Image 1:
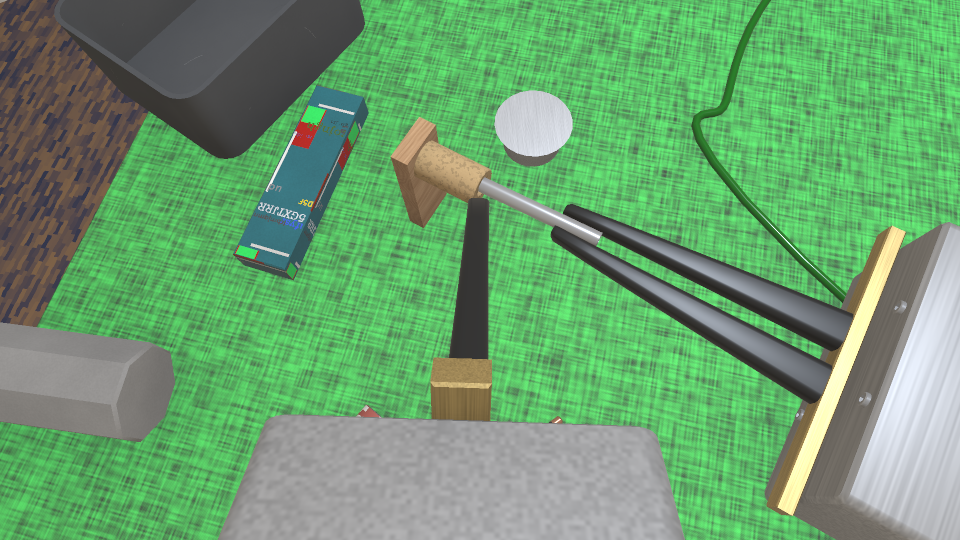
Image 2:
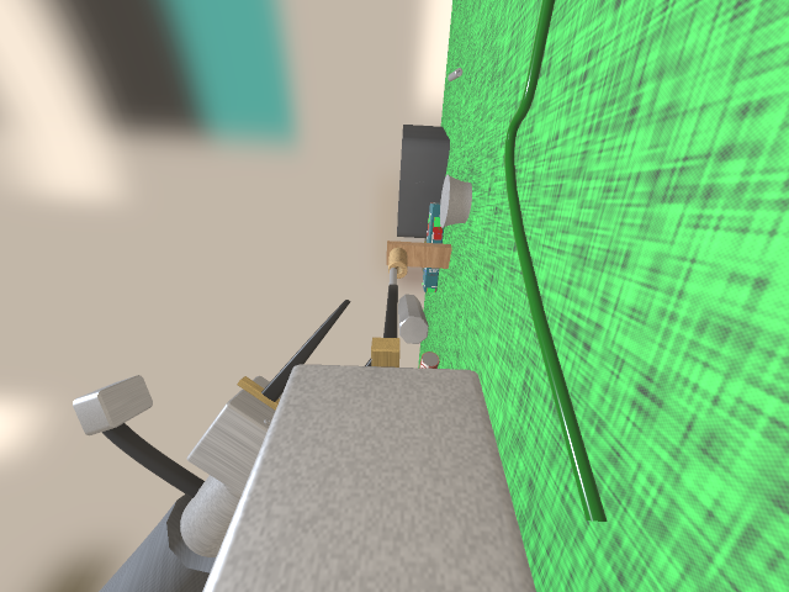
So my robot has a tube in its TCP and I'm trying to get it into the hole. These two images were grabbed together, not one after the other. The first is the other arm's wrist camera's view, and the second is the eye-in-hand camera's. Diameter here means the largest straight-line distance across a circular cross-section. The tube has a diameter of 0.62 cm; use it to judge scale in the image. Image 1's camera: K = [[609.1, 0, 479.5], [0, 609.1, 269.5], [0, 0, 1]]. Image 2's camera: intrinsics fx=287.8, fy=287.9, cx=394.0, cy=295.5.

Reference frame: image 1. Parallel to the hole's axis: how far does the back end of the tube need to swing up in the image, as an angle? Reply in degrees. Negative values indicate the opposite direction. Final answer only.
-1

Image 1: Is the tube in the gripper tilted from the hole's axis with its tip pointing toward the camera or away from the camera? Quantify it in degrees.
toward, 2 degrees

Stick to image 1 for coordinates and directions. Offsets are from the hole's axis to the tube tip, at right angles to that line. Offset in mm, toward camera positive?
3.6 mm

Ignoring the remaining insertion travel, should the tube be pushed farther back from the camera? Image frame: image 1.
Yes.
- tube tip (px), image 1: (481,184)
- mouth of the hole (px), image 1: (482,187)
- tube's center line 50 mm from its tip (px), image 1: (596,238)
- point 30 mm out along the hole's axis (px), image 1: (547,220)
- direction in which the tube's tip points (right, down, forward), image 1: [-0.88, -0.44, 0.18]
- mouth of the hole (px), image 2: (397,270)
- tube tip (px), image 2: (393,271)
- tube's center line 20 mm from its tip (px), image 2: (393,283)
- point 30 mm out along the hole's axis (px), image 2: (397,290)
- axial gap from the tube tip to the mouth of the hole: 0.3 mm
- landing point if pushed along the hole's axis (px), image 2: (393,270)
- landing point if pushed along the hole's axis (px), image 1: (481,184)

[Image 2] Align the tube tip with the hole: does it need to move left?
no

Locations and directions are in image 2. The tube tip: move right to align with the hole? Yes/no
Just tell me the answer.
yes
